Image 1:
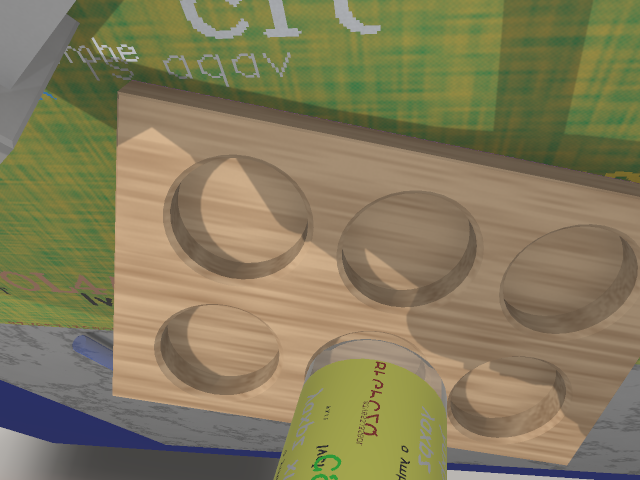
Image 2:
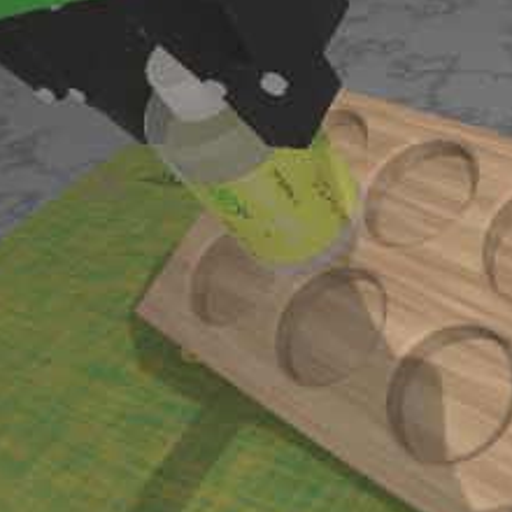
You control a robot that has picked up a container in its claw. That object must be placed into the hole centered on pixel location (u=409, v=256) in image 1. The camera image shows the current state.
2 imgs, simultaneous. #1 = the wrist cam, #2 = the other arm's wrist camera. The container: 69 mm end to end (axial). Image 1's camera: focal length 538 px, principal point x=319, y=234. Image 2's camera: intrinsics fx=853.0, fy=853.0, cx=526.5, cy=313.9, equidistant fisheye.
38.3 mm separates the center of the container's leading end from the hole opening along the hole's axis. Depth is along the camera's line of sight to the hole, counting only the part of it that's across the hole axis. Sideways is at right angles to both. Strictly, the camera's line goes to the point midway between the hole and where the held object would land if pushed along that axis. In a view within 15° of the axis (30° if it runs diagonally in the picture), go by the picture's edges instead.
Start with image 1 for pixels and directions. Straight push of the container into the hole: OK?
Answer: Not yet. Swing the container's tail end 11° to the right, pivoting on its leading end. Move the container 1.48 cm to the right and 1.16 cm nearer to the camera. Then slide it straight in.
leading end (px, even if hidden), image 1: x=375, y=387
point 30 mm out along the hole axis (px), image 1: x=425, y=321
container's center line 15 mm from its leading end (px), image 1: x=367, y=436
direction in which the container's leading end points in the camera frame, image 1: [0.20, -0.49, 0.85]
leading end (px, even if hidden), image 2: x=306, y=221
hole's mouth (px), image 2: x=325, y=322
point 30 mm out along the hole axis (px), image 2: x=269, y=275
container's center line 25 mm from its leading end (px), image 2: x=267, y=170
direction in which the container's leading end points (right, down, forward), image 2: [0.17, 0.40, 0.90]
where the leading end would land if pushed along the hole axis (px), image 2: x=375, y=287
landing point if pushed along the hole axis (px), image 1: x=366, y=295
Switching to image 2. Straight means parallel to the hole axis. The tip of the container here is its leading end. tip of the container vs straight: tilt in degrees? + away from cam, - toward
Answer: +10°
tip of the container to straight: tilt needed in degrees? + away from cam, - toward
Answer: -10°
